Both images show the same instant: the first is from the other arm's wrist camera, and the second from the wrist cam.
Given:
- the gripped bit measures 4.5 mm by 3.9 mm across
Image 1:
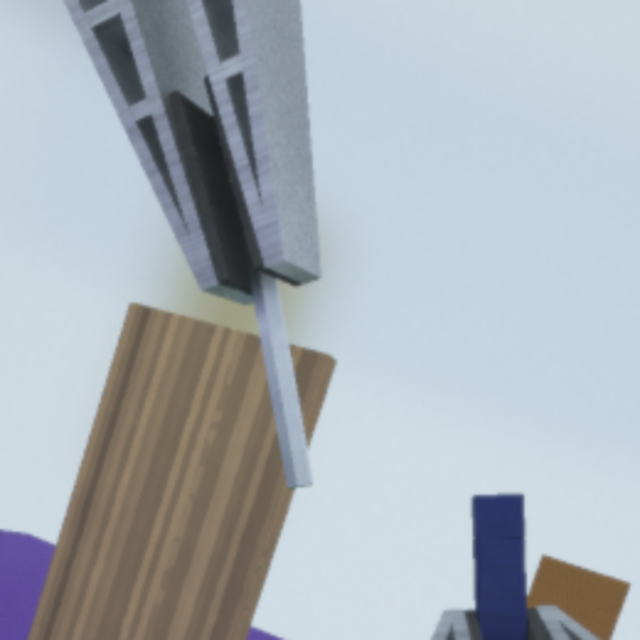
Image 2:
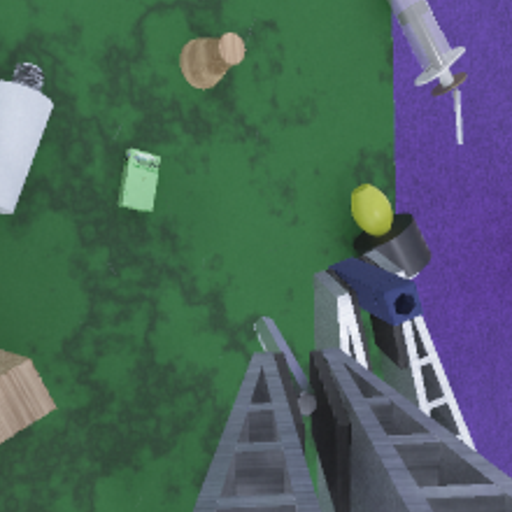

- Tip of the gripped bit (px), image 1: (300, 487)
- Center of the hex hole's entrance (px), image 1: (497, 494)
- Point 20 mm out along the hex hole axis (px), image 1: (493, 358)
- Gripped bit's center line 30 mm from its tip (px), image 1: (266, 297)
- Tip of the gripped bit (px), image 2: (263, 325)
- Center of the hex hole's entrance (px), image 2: (404, 304)
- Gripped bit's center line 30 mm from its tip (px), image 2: (293, 381)
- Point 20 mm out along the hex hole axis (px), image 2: (451, 326)
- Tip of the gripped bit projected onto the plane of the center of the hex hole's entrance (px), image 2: (260, 323)
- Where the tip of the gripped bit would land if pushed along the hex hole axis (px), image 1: (301, 502)
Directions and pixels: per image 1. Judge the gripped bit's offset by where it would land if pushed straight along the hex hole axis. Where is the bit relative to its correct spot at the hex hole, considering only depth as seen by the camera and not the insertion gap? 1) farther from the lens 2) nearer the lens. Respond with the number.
1
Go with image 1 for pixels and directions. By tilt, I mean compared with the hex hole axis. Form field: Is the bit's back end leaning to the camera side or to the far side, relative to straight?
The back end leans 2° to the camera side.
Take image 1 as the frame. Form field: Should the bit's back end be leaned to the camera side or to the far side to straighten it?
The back end should be leaned 2° to the far side.
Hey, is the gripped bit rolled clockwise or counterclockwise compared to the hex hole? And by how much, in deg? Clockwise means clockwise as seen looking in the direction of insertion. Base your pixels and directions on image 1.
Unclear from this view: somewhere between 28° clockwise and 0°. A closer look or another angle would help.
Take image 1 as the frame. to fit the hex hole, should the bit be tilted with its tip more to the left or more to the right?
left
